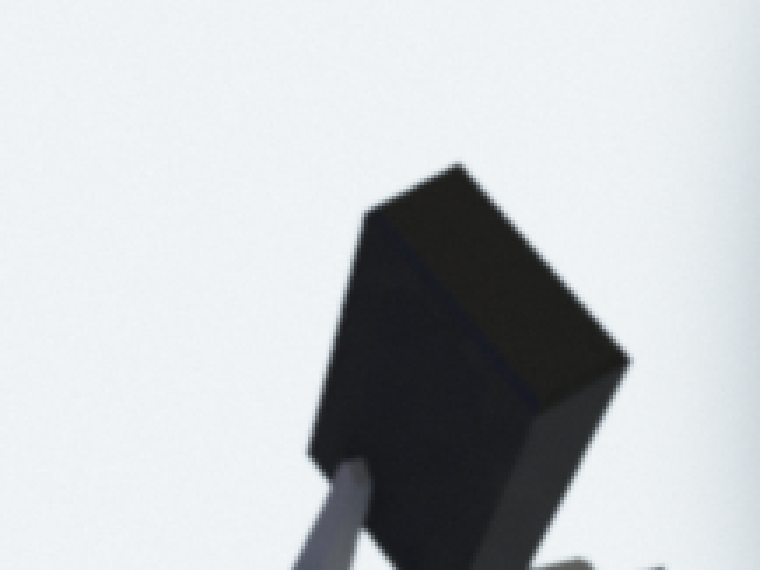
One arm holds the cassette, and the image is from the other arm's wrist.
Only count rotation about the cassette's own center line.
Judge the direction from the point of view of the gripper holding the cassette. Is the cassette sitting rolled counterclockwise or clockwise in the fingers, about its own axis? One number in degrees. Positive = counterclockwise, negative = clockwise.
-17.8
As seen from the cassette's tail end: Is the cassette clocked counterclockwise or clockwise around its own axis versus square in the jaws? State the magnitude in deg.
Clockwise, 17.8°
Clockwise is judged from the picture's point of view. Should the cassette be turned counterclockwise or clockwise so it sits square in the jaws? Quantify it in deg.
Clockwise, 17.8°
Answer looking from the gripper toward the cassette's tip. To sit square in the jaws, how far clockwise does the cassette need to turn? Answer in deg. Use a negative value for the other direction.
-17.8
